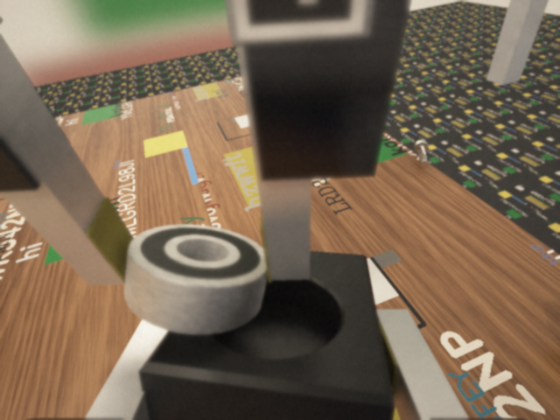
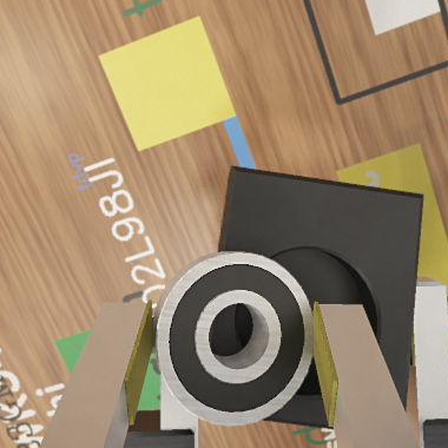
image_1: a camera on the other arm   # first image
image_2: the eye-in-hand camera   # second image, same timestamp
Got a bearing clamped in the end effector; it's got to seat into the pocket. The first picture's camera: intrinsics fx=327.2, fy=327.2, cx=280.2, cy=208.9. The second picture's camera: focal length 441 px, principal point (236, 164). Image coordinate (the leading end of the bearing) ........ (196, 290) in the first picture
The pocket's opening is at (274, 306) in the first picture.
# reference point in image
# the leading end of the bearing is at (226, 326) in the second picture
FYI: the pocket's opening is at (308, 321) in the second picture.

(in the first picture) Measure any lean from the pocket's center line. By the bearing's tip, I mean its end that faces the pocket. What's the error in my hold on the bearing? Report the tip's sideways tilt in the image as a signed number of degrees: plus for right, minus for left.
-12°
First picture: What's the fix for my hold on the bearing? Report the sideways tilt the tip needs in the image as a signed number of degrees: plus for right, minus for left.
12°
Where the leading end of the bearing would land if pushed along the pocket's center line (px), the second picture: (225, 322)
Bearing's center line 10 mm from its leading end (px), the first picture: (202, 258)
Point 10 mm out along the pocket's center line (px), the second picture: (317, 330)
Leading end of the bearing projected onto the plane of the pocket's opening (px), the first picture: (198, 305)
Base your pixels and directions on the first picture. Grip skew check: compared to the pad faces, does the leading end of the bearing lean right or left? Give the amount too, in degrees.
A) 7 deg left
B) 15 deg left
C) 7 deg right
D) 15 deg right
B
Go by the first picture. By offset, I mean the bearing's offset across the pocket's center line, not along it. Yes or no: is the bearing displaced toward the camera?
No
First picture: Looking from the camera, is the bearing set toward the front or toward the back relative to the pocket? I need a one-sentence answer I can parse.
It is set toward the back.
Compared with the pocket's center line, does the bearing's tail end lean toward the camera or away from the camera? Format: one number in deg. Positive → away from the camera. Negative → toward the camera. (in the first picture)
1
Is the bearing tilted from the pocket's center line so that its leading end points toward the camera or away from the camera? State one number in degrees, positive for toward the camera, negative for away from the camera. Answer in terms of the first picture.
1
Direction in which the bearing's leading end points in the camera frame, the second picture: [-0.25, 0.19, 0.95]
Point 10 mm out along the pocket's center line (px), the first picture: (274, 275)
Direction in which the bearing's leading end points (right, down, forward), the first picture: [-0.21, 0.94, 0.27]
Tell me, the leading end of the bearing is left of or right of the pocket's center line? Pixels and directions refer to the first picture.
Left
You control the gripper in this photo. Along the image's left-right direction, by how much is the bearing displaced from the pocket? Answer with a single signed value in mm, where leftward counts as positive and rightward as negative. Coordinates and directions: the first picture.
+21 mm
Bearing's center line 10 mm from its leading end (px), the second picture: (236, 333)
